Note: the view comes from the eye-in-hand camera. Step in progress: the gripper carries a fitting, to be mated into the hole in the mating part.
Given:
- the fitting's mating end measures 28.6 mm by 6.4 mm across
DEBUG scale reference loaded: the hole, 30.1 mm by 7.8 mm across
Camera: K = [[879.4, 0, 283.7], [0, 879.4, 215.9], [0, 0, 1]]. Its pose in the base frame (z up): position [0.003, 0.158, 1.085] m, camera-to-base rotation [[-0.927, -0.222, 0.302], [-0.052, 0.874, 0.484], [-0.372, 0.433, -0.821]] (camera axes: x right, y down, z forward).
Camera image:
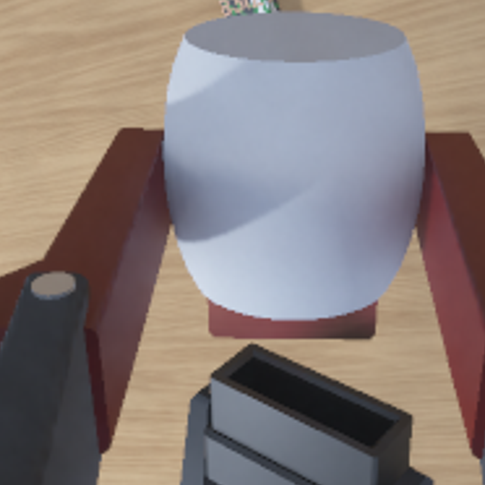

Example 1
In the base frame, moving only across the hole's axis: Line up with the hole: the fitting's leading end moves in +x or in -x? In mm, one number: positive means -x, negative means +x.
5
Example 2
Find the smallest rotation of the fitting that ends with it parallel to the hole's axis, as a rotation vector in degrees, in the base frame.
[0, 0, 0]
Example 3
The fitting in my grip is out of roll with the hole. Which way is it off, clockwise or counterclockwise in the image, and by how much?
Counterclockwise, by 35.2°.
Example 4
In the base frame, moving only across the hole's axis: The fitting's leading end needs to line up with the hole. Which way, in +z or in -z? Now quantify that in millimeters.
+z, 6 mm
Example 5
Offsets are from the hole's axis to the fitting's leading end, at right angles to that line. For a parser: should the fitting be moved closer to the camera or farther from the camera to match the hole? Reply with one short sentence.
It should be moved closer to the camera.
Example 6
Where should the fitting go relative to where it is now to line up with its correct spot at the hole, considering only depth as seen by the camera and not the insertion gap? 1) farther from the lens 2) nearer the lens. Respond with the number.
2
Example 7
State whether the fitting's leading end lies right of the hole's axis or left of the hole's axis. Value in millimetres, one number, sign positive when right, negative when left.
-3
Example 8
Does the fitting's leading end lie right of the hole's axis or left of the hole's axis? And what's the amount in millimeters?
left, 3 mm
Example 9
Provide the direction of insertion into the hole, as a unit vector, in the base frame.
[-0.05, 1.00, 0.00]
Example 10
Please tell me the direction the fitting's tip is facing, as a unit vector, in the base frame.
[-0.05, 1.00, 0.00]
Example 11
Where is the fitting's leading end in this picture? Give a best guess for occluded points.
(292, 328)
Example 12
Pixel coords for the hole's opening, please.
(308, 395)
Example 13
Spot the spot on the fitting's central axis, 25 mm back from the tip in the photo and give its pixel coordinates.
(293, 202)
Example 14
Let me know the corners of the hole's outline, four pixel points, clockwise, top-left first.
(226, 374), (253, 352), (395, 417), (371, 444)
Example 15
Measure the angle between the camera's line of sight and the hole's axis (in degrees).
50.4°
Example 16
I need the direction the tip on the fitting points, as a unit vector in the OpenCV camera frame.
[0.00, 0.88, 0.47]
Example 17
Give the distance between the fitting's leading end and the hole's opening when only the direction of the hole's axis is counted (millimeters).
9 mm
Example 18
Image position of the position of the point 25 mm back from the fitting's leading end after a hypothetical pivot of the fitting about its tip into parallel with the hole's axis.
(293, 202)
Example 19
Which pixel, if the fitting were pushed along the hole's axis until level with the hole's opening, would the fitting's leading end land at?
(291, 368)
